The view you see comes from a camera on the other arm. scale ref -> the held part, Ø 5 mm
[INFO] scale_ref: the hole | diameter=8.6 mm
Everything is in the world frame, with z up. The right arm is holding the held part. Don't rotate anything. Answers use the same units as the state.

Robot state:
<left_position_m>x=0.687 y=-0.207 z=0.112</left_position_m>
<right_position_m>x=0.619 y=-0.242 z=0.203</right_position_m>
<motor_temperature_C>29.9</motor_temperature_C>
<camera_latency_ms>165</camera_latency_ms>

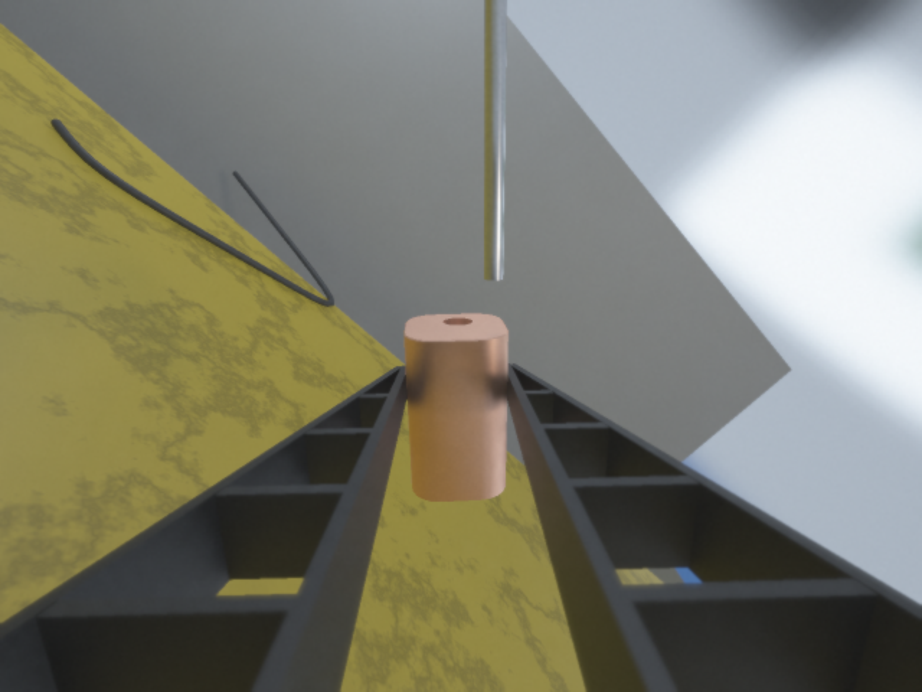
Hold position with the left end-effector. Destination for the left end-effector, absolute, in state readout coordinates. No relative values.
x=0.687 y=-0.207 z=0.112
